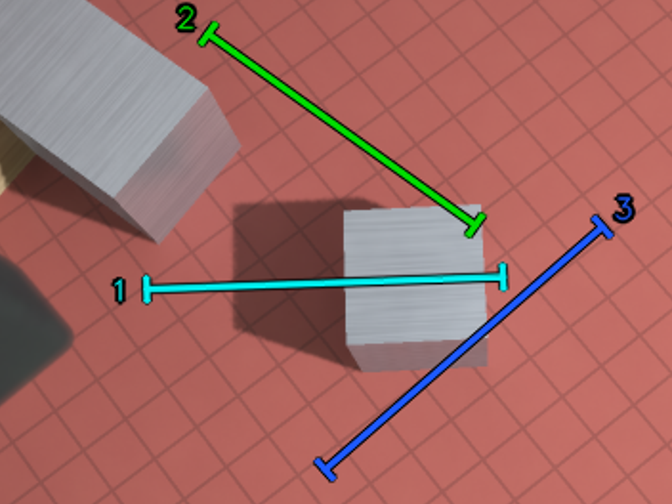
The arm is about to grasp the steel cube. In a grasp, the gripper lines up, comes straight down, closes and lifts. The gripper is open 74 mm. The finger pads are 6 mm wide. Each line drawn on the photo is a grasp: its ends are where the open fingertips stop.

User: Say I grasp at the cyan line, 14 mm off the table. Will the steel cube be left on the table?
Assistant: No
